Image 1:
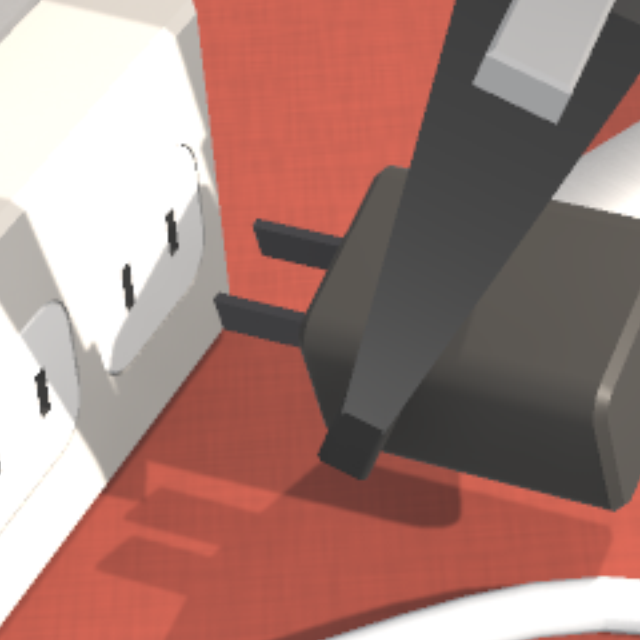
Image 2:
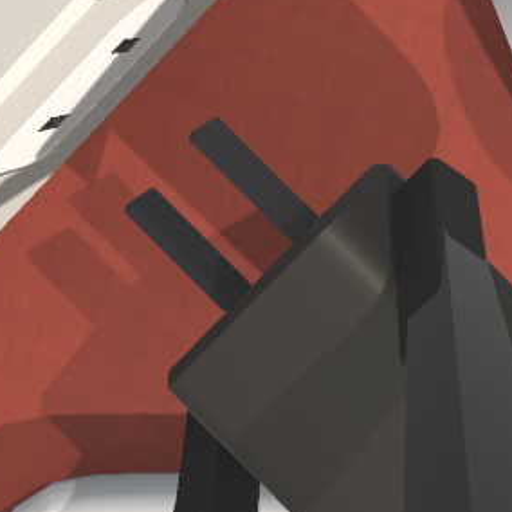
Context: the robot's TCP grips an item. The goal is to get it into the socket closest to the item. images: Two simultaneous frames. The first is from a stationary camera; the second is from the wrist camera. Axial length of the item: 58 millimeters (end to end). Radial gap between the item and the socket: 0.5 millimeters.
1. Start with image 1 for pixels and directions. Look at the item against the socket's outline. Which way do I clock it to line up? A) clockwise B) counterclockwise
A
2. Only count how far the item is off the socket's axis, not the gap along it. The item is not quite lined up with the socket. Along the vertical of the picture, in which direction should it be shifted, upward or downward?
Downward
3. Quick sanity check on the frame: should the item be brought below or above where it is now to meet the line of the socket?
Below
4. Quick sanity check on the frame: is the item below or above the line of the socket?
Above
